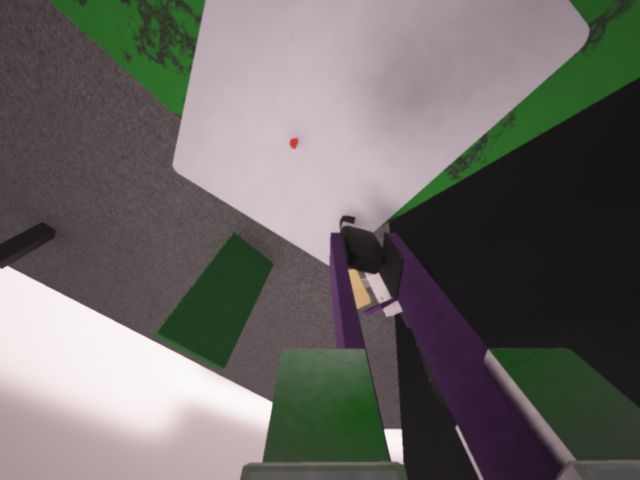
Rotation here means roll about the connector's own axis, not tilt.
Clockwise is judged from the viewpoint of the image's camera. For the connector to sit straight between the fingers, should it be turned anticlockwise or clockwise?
Anticlockwise
